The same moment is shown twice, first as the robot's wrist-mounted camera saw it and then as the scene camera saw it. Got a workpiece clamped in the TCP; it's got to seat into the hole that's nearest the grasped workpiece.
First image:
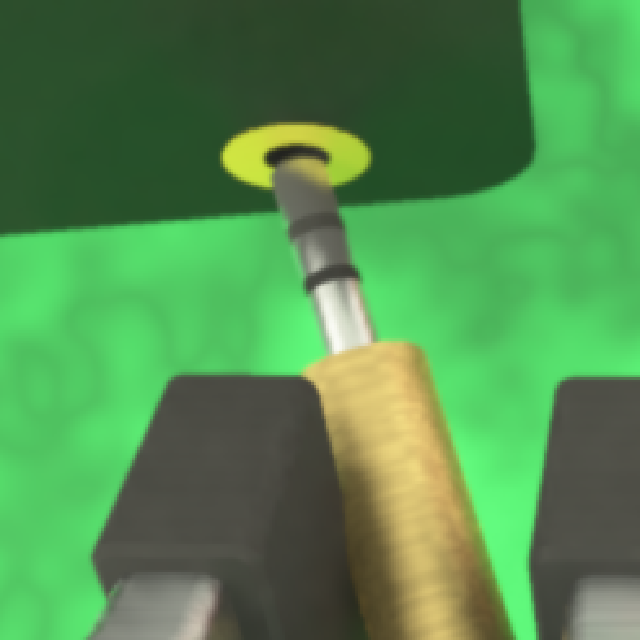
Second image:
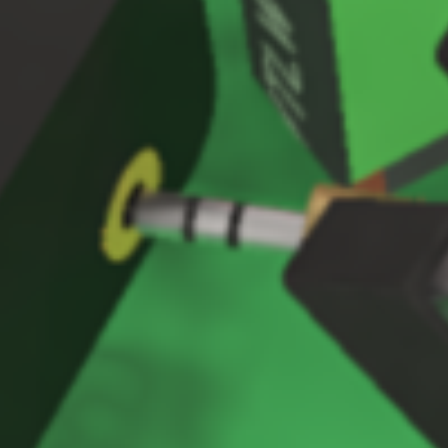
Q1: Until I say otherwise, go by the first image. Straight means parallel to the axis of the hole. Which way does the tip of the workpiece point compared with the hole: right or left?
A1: Left
